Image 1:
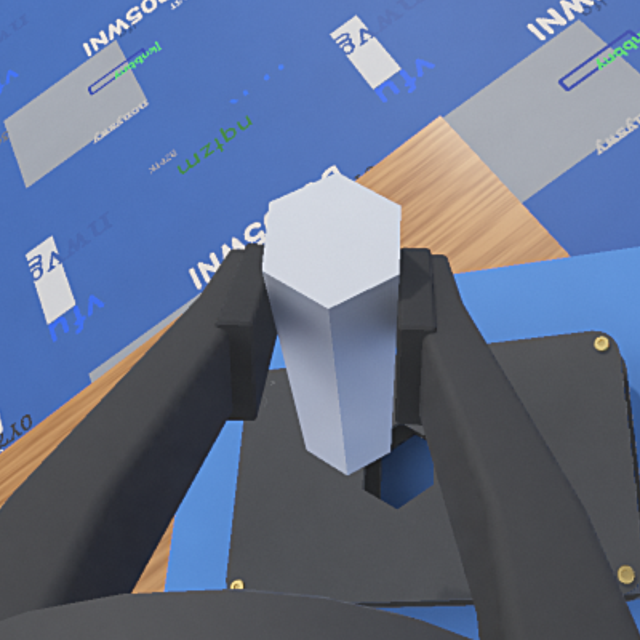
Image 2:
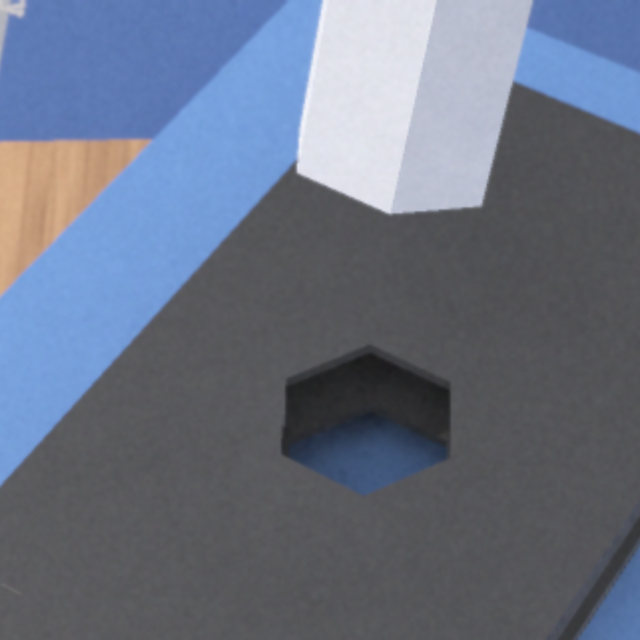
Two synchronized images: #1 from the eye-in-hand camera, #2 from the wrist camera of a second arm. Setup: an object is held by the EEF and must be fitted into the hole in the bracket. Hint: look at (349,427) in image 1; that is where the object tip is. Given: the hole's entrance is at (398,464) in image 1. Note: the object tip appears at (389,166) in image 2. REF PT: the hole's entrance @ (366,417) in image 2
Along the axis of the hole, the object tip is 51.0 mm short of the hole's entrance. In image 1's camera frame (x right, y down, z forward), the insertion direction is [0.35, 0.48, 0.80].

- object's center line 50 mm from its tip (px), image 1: (344,368)
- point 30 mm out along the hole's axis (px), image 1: (365,441)
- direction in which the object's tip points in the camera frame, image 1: [-0.02, 0.51, 0.86]
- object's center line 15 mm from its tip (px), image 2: (412,60)
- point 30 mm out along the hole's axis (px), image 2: (365,286)
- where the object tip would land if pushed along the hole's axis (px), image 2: (388,406)
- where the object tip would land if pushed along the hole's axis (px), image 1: (408,468)
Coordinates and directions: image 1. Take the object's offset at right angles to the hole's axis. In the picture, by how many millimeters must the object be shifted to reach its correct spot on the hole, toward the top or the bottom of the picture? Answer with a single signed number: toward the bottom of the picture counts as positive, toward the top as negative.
-1.7 mm
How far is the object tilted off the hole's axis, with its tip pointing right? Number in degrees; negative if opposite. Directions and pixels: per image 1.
-22
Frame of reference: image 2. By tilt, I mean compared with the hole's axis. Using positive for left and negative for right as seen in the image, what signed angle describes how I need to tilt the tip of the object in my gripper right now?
-11°
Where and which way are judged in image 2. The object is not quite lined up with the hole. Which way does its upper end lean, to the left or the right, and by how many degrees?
To the right, 11°
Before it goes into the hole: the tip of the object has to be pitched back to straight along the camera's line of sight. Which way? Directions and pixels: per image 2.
Away from the lens
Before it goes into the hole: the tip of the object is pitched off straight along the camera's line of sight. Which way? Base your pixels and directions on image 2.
Toward the lens
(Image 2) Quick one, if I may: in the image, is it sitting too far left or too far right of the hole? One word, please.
right
